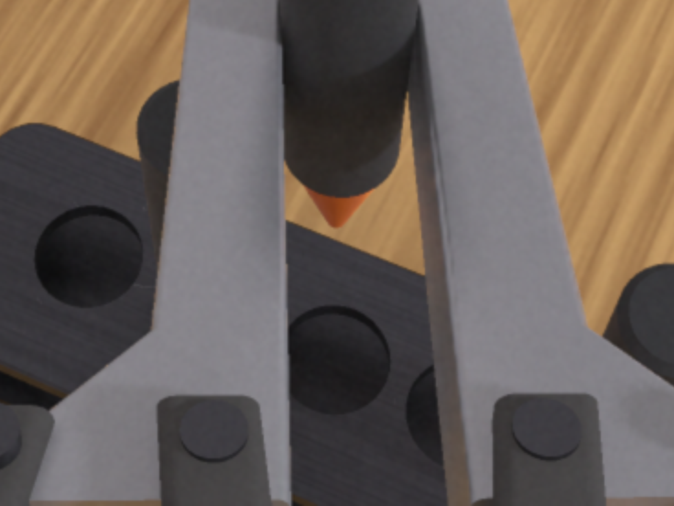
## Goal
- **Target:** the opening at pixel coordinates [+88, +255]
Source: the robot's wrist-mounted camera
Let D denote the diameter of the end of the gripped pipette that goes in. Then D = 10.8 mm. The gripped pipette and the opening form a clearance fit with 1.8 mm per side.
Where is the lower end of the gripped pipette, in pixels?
[336, 218]

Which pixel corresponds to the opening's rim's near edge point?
[91, 307]

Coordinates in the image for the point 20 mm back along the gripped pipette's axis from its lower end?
[341, 136]

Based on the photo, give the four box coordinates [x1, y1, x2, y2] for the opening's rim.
[34, 205, 143, 307]

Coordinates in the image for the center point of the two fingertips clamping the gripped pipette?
[344, 19]

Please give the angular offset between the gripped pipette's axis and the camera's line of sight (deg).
24

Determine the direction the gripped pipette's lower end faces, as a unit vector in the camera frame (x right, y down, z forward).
[0.02, 0.54, 0.84]

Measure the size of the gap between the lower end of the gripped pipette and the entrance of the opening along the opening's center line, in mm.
38.8

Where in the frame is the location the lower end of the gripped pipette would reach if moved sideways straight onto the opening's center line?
[56, 120]

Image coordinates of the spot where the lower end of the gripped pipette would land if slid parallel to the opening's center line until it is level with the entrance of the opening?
[327, 344]

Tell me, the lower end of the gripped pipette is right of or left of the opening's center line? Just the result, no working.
right

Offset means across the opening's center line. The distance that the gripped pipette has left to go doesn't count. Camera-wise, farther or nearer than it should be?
Nearer

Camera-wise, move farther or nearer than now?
Farther
